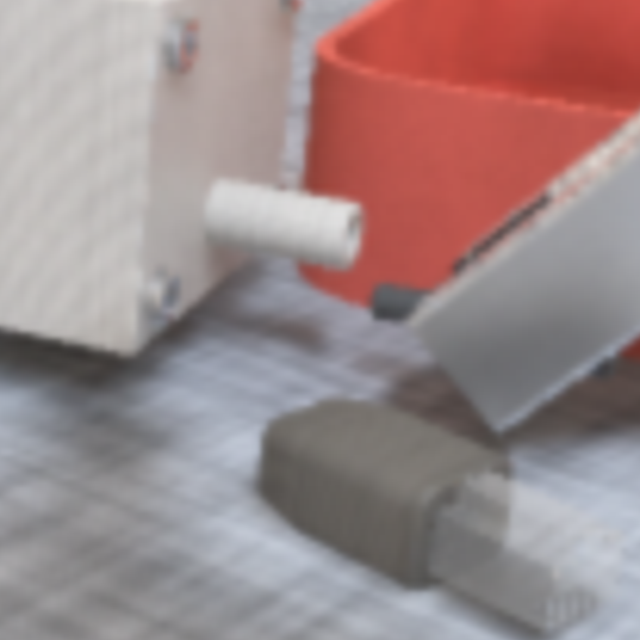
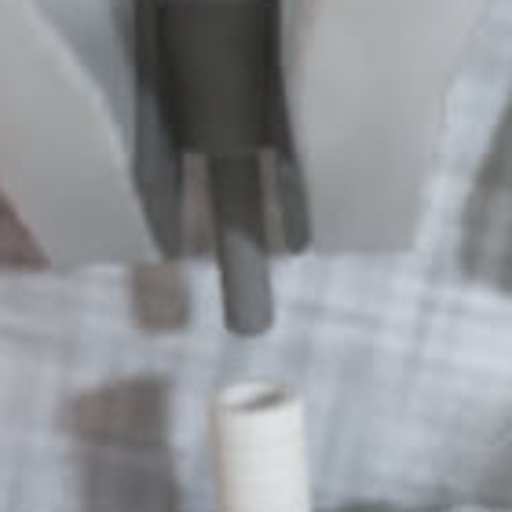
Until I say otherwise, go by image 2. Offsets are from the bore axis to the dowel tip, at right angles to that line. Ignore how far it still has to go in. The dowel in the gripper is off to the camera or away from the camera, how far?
Away from the camera, 8 mm.
